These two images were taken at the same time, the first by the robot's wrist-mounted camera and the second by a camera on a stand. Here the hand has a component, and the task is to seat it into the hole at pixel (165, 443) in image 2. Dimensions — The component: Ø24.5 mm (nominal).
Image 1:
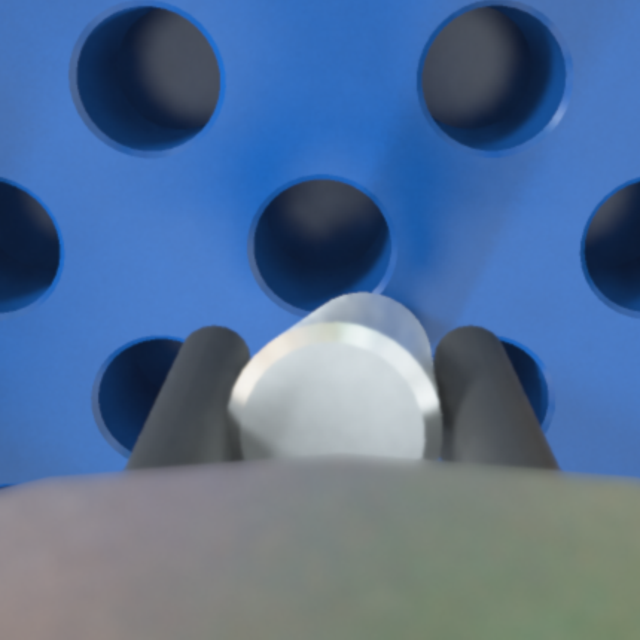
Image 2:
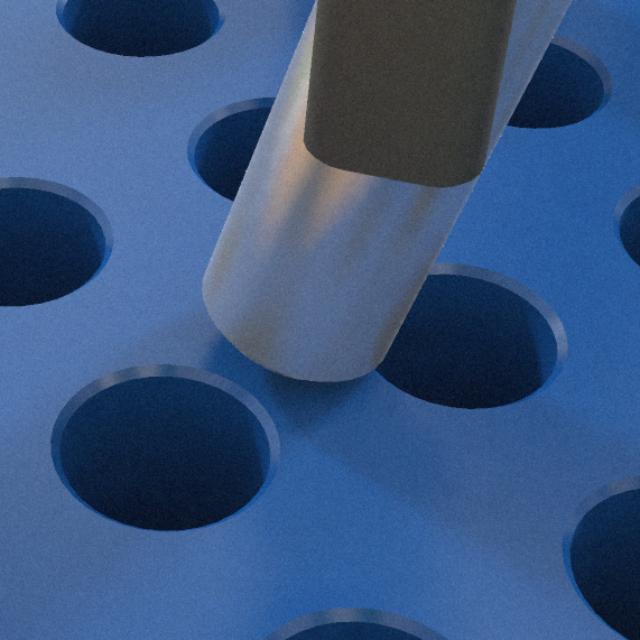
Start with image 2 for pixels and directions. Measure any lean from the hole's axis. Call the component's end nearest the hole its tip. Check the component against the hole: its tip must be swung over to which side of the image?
Right

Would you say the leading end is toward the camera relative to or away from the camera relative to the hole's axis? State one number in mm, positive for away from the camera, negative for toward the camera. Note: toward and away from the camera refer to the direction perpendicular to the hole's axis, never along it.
20.0
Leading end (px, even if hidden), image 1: [363, 359]
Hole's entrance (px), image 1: [483, 403]
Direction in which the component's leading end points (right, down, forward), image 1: [0.07, 0.00, 1.00]
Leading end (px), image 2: [291, 321]
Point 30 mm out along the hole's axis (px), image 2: [173, 248]
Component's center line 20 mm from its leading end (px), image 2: [347, 199]
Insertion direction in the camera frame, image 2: [0.00, 0.74, 0.68]
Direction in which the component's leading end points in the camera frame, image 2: [-0.26, 0.71, 0.66]
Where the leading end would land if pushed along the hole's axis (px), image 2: [289, 337]
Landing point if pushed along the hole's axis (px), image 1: [363, 354]

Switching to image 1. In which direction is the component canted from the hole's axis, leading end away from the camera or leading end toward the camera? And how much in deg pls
Away, 15°

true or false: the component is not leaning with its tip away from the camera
false

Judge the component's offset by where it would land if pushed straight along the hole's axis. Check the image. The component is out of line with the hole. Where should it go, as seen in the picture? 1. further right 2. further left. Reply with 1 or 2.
1
